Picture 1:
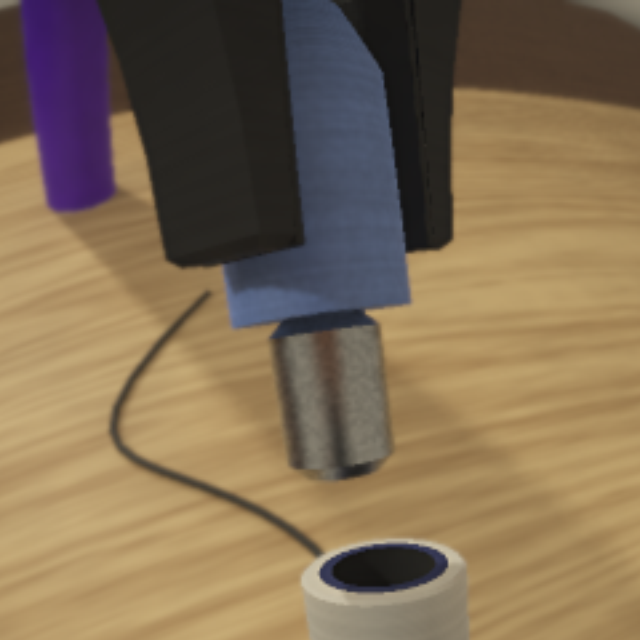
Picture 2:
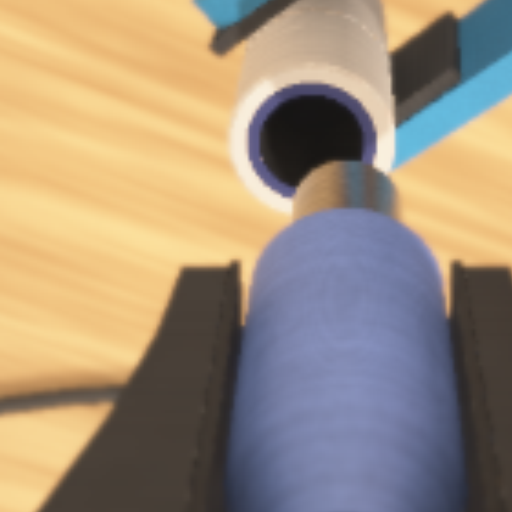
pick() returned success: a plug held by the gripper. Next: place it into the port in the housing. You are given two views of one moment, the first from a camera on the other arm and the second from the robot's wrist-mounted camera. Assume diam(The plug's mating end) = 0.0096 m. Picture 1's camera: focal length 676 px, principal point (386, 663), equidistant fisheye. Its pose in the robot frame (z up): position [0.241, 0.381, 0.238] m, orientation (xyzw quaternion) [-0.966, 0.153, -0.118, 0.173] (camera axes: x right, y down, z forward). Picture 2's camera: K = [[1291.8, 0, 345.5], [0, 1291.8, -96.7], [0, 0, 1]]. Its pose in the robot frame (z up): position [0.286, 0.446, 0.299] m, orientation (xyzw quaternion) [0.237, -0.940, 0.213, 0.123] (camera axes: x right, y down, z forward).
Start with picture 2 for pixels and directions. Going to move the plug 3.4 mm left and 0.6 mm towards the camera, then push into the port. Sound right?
No. Tilt the plug's rear end 3° towards the camera, pivoting on its tip. Then make that move, and guide it straight in.
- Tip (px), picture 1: (343, 471)
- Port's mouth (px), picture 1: (383, 566)
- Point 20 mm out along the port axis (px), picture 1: (363, 357)
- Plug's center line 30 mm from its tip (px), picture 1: (298, 139)
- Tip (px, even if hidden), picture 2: (347, 201)
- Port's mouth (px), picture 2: (311, 143)
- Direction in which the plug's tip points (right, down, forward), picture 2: [0.01, -0.30, 0.96]
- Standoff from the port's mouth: 10.2 mm
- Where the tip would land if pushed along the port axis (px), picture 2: (347, 150)
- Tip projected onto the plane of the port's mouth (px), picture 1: (355, 577)
